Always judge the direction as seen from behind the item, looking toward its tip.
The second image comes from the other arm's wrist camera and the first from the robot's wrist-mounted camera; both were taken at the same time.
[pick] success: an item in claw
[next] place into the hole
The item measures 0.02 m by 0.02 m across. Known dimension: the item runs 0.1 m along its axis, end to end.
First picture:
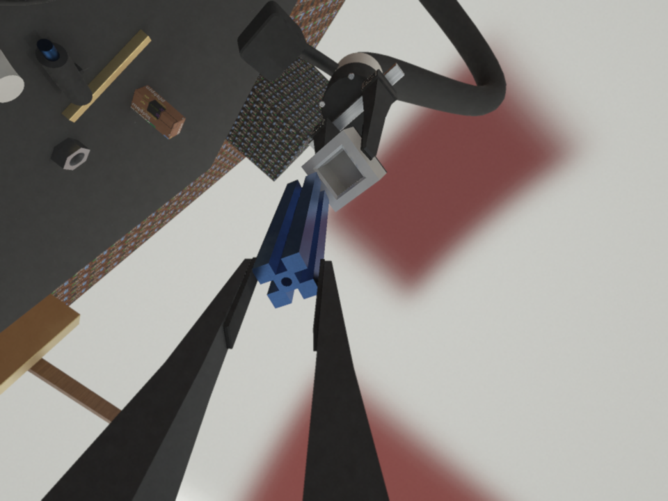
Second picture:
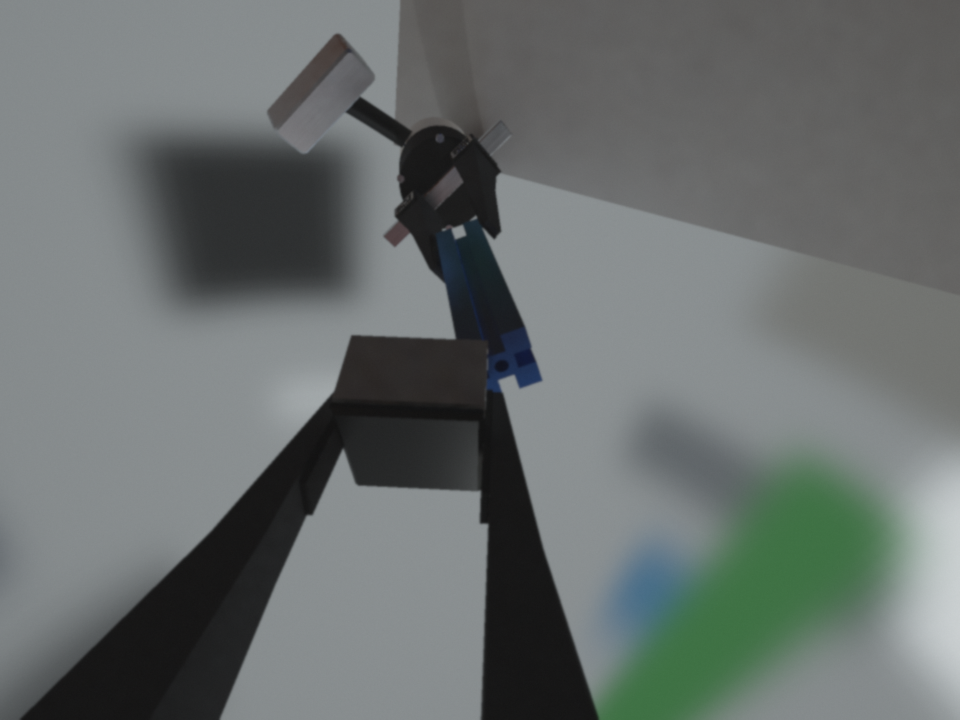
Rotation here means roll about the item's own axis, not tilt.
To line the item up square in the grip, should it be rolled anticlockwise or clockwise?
Clockwise
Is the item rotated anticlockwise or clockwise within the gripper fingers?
Anticlockwise
